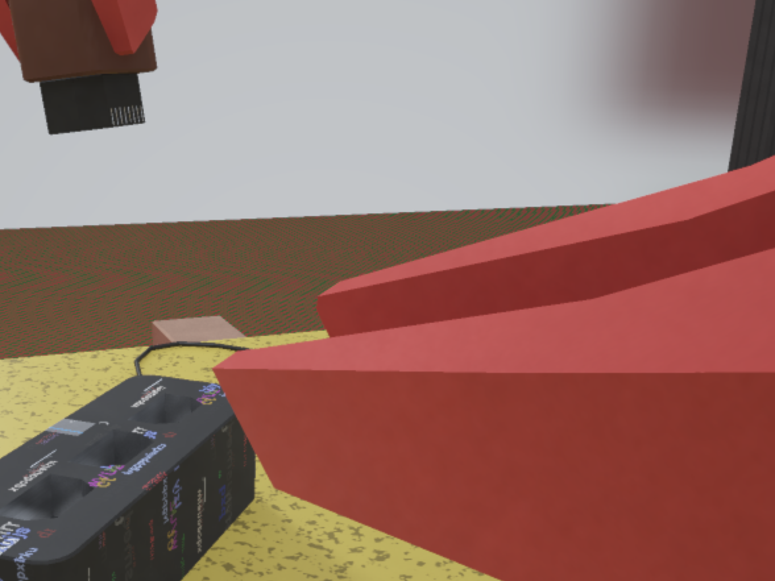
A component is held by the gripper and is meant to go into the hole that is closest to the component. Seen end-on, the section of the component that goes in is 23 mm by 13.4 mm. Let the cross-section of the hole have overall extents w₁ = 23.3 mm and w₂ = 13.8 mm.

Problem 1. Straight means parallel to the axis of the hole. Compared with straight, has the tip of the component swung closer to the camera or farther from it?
closer

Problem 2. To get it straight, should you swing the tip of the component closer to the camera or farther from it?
farther

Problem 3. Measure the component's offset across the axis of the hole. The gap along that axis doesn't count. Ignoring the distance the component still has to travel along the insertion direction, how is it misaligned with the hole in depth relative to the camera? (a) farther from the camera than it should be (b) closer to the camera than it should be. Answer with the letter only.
b

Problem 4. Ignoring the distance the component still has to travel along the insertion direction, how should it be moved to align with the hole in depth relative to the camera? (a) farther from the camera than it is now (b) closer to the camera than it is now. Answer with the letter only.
a

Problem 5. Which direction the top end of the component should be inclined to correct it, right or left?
It should be inclined to the right.

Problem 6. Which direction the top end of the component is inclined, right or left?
It is inclined to the left.

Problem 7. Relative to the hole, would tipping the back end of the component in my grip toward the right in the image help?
Yes
